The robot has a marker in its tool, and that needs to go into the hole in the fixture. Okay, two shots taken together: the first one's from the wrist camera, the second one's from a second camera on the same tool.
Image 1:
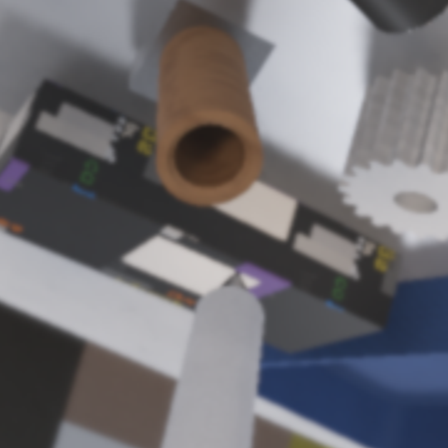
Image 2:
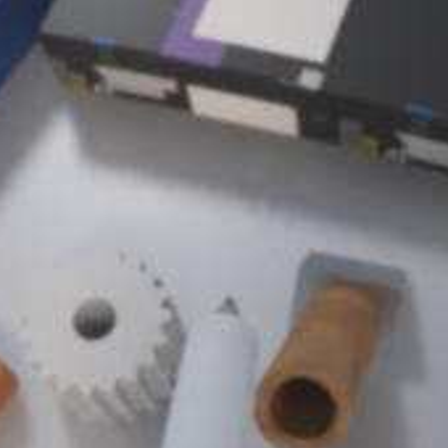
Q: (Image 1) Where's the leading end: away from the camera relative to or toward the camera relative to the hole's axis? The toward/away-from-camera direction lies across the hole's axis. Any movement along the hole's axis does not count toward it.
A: Away

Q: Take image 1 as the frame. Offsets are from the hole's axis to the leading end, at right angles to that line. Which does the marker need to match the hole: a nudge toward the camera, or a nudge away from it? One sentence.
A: It needs a nudge toward the camera.

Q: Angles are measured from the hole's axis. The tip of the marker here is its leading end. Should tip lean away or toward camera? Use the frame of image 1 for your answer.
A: toward

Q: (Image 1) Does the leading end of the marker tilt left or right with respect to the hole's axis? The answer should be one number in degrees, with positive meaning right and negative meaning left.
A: 7

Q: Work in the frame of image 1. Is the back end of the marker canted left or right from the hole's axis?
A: Left
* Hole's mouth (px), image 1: (209,159)
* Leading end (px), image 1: (236,274)
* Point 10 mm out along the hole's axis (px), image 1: (212,185)
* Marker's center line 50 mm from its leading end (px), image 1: (212,413)
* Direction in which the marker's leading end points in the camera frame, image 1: [-0.04, -0.54, 0.84]
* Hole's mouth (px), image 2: (300,411)
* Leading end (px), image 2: (230,299)
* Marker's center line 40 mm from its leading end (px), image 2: (212,412)
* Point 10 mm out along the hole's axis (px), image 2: (290,434)
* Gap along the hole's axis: 0.3 mm
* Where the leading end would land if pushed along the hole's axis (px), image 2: (230,299)
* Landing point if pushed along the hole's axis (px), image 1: (236,273)

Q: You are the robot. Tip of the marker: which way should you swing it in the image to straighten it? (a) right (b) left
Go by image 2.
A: a

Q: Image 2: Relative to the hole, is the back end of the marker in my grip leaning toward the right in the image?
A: Yes
